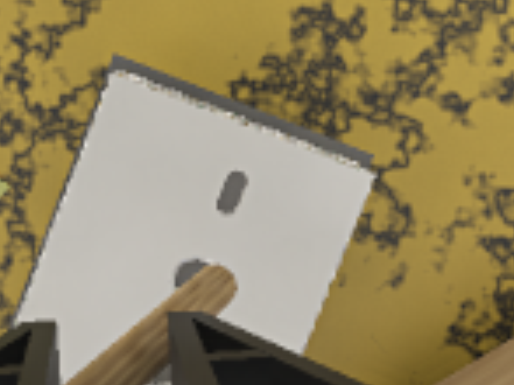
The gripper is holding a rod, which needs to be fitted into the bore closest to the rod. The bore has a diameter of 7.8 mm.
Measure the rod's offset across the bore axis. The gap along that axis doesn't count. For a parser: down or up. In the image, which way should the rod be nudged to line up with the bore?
down

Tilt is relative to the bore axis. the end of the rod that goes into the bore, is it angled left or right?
right

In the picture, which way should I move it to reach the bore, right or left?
left

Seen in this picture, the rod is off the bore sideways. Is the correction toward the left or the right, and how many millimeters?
Toward the left, 3.1 mm

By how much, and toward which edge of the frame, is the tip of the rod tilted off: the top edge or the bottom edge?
4° toward the top edge
